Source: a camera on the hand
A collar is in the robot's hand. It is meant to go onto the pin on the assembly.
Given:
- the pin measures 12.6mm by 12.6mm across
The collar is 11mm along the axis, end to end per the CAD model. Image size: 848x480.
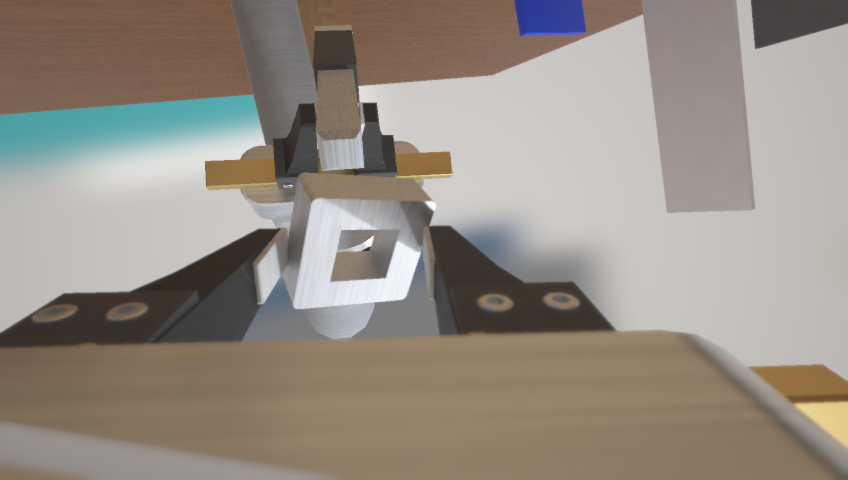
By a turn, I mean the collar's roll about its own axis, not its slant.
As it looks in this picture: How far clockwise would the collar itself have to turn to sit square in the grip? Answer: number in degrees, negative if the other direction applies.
-17
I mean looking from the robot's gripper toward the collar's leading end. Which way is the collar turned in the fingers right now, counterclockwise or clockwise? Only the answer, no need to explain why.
clockwise
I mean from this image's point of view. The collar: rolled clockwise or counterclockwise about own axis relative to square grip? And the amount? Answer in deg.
clockwise, 17°
